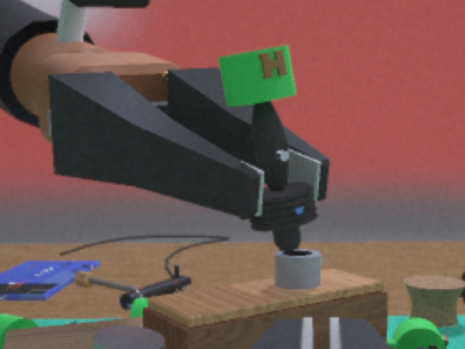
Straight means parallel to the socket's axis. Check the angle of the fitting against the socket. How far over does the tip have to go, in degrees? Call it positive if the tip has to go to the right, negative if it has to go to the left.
-10°

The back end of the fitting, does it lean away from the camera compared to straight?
No

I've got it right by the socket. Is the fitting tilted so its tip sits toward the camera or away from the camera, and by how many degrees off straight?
Tip away from the camera, 7°

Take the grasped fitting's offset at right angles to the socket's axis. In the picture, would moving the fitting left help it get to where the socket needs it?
No
